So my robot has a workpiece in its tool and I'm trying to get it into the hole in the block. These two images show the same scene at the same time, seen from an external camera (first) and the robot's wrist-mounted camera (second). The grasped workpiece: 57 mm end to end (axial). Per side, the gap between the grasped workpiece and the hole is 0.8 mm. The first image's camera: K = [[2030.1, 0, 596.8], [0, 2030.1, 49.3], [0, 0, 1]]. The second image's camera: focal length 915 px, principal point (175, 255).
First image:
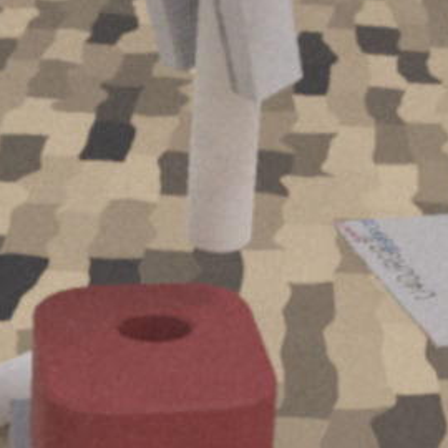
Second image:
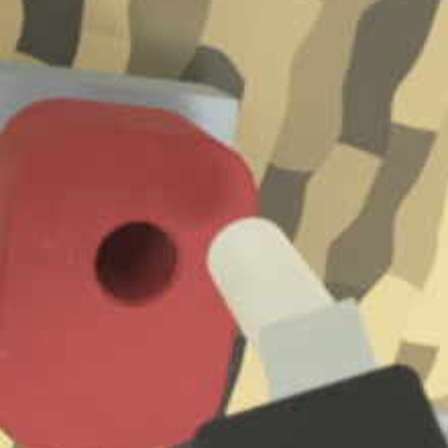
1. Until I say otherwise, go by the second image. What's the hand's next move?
Swing the workpiece's tail end 9° up in the image, pivoting on its tip. Shift the workpiece 13.3 mm left and 5.4 mm down in the image. Then slide it straight in.
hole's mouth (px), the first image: (154, 325)
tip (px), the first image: (218, 235)
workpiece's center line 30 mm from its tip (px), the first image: (227, 97)
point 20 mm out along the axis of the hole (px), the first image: (159, 227)
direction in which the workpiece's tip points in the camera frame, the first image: [-0.13, 0.91, 0.40]
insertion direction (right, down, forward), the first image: [-0.10, 0.96, 0.26]
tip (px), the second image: (247, 255)
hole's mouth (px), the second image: (137, 263)
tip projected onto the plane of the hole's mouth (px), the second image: (215, 225)
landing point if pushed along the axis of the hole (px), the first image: (214, 308)
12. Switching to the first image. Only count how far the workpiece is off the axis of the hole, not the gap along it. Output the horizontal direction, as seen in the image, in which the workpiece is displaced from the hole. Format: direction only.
right
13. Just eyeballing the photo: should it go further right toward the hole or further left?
It should go further left.
